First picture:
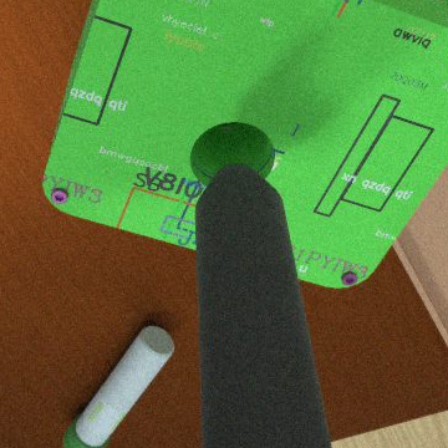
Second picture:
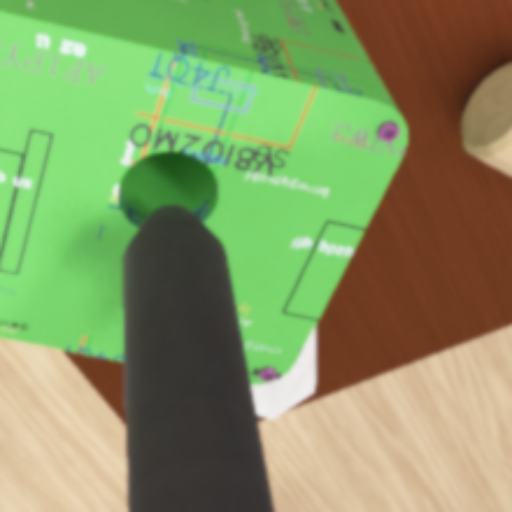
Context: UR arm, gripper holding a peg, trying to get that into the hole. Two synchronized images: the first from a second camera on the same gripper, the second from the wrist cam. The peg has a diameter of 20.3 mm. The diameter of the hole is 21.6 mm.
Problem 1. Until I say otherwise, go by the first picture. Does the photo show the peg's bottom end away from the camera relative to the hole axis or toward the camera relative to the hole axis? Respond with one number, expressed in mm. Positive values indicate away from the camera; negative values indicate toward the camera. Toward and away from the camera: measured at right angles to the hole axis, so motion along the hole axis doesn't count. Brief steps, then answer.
The first picture: tip at (235, 181), hole at (232, 158)
The second picture: tip at (170, 227), hole at (168, 194)
Let g be the gap along the axis, d the offset away from the first picture's camera, and s the offset to the right in the first picture
s ≈ 0.2 mm
In the first picture it looks 5.7 mm out along the axis: 0.55 g + 0.83 d = 5.7
In the second picture it looks 6.6 mm out along the axis: 0.55 g - 0.83 d + 0.1 s = 6.6
Solving: g = 11.2 mm, d = -0.5 mm
Final answer: -0.5
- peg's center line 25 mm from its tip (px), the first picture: (243, 248)
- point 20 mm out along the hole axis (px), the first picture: (238, 205)
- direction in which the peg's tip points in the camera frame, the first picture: [0.01, -0.56, 0.83]
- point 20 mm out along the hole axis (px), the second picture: (173, 251)
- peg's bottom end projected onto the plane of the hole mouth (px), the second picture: (167, 196)
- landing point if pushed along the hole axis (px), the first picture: (232, 156)
